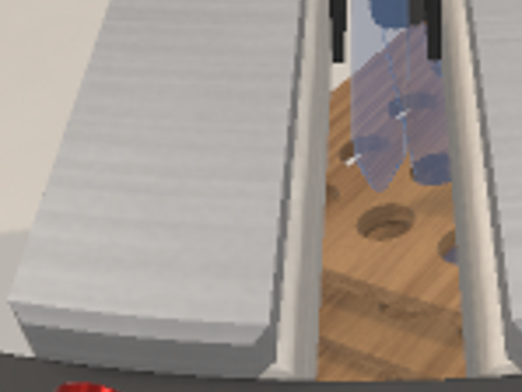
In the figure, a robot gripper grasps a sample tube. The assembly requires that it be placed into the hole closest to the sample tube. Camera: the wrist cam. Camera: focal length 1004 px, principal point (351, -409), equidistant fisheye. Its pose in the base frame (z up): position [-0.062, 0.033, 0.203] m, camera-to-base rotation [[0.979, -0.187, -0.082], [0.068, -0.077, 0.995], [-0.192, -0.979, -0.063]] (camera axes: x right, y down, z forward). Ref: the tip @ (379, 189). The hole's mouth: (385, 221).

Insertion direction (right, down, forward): [0.19, 0.98, 0.06]
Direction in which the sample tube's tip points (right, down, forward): [0.00, 1.00, 0.07]
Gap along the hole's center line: 5.3 mm
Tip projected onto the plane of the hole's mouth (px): (385, 213)
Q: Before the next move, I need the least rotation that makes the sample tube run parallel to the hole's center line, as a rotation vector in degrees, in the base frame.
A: [0, -11, 0]
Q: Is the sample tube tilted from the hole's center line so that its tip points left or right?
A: Left
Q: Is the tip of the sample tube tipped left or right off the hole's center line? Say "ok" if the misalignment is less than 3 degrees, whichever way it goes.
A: Left
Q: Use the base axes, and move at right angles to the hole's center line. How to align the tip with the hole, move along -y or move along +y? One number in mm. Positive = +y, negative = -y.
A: -2.3
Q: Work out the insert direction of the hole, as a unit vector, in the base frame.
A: [0.00, 0.00, -1.00]
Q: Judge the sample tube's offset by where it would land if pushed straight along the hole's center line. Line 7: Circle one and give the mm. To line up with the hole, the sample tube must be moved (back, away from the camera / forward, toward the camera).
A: Forward, toward the camera, 2.3 mm
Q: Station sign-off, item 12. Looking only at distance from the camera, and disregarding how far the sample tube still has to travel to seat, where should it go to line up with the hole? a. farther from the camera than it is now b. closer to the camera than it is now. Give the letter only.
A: b
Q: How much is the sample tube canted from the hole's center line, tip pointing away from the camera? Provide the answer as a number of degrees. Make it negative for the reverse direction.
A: 2
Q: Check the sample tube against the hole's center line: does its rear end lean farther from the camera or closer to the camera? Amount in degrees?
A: Closer, 2 degrees
